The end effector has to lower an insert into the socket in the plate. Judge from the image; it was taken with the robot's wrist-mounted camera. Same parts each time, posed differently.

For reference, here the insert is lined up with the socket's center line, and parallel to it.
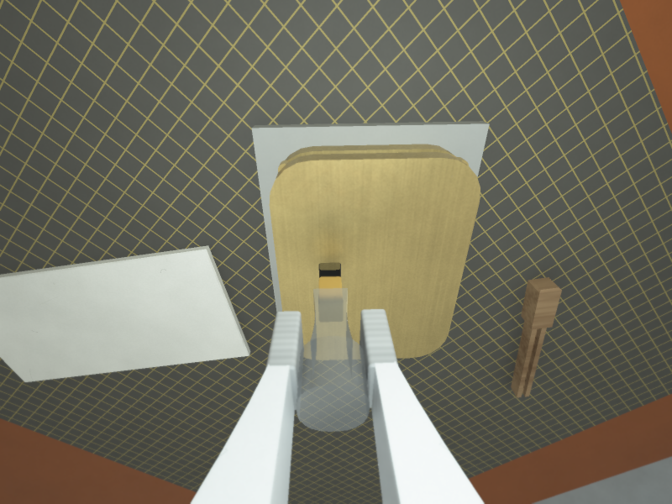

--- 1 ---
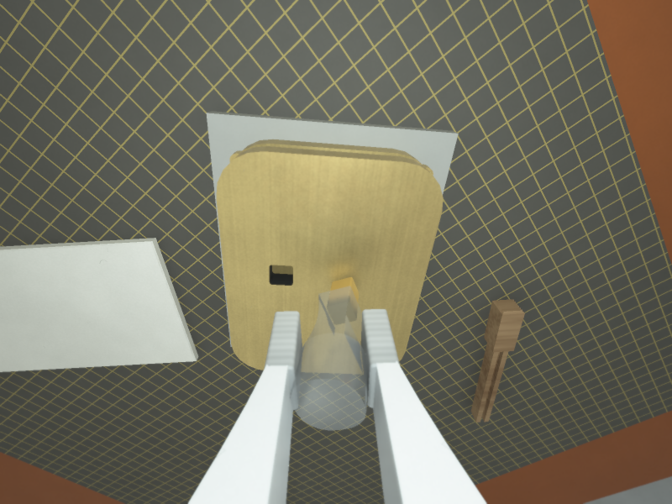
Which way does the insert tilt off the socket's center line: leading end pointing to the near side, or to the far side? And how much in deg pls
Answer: far side, 0.1°

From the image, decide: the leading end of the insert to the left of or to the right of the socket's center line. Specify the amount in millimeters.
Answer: right, 24 mm

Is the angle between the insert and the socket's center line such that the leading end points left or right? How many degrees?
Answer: right, 8.2°

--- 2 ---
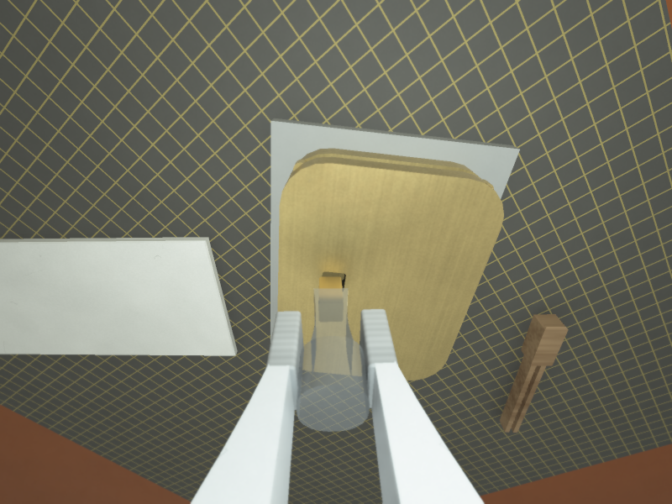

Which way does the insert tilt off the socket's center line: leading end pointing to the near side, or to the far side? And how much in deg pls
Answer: near side, 0.3°

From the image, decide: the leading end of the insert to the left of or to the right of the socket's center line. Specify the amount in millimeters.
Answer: left, 1 mm

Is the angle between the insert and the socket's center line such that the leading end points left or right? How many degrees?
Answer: left, 3.2°

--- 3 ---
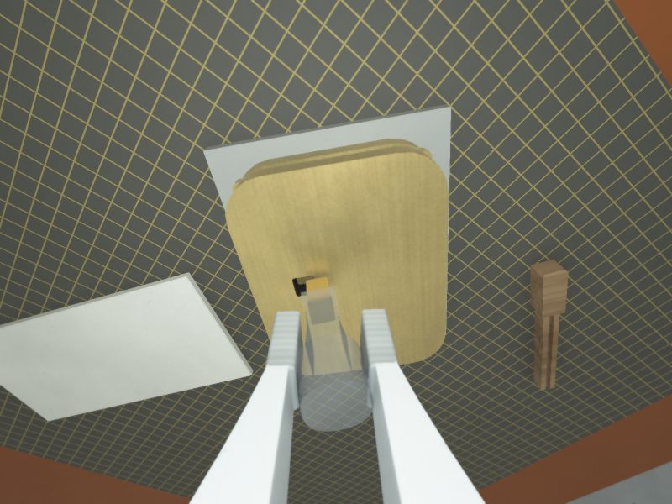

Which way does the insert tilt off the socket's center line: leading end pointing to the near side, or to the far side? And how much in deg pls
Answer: far side, 1.8°

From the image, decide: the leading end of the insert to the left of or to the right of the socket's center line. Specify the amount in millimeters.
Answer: right, 5 mm

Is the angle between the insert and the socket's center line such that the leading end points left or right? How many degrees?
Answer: left, 6.5°

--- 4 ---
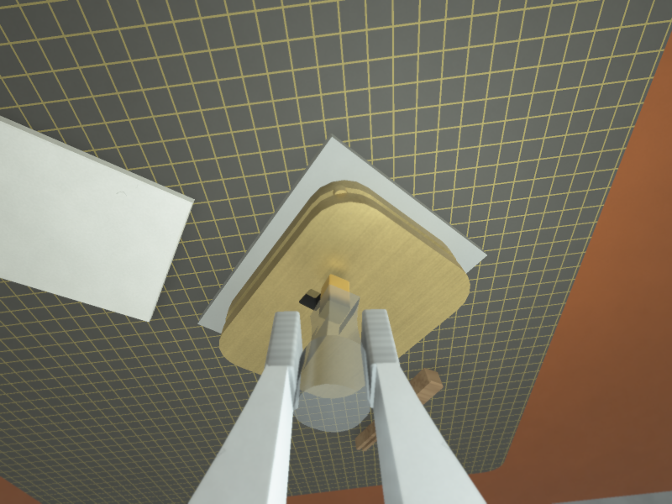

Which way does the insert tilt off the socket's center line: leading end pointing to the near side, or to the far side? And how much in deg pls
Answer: far side, 2.3°

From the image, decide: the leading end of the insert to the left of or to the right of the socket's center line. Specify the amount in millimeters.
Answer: right, 9 mm

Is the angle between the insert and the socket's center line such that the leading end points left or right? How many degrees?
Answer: right, 5.0°

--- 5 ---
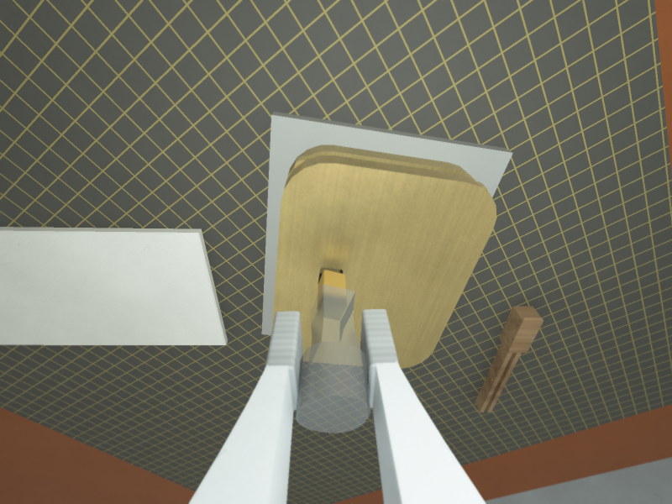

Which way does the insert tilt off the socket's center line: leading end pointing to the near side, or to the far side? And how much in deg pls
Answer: near side, 3.5°

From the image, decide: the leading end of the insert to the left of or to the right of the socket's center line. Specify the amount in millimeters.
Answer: 0 mm

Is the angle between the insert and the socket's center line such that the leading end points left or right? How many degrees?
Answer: right, 0.3°
